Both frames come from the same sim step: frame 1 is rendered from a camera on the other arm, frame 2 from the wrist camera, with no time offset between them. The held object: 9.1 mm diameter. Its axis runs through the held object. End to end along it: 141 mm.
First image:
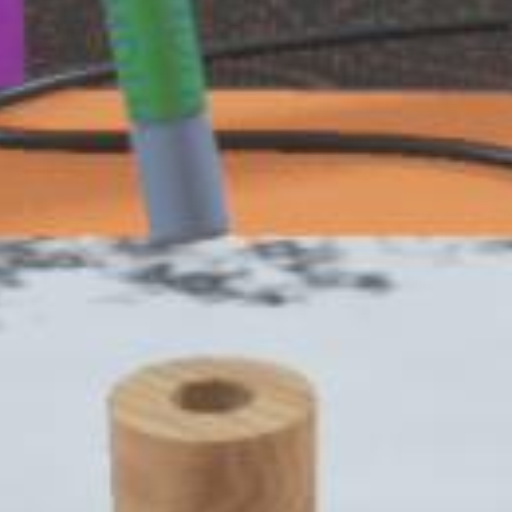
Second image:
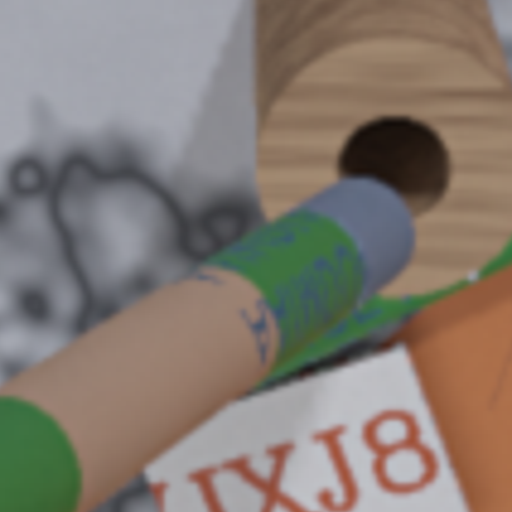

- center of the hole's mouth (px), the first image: (212, 396)
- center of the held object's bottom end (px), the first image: (192, 243)
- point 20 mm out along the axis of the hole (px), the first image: (207, 230)
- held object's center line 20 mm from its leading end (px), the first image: (158, 65)
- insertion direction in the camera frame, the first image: [-0.04, 0.91, 0.40]
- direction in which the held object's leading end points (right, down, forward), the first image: [0.17, 0.98, 0.10]
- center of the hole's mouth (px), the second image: (394, 169)
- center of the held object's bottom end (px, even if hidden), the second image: (363, 231)
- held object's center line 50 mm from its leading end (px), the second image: (124, 393)
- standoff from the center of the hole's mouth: 17.5 mm
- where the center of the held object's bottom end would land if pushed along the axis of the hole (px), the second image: (354, 159)
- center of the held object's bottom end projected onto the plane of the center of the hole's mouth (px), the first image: (196, 386)

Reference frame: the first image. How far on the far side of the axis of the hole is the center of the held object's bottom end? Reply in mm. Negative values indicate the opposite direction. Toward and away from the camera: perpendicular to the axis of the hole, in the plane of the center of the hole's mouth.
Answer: 3.0

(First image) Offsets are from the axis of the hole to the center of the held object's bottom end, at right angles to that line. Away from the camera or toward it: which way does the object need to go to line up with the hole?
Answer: toward

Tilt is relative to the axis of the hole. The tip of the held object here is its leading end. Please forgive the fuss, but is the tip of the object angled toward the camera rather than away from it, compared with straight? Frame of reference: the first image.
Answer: Yes

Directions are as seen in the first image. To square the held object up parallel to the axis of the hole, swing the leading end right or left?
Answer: left

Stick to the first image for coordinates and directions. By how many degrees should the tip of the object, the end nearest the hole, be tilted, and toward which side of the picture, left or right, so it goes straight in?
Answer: 8.8° to the left

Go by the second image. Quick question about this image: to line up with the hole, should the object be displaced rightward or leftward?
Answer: It should be displaced rightward.

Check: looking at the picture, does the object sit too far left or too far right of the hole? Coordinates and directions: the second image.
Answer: Too far left
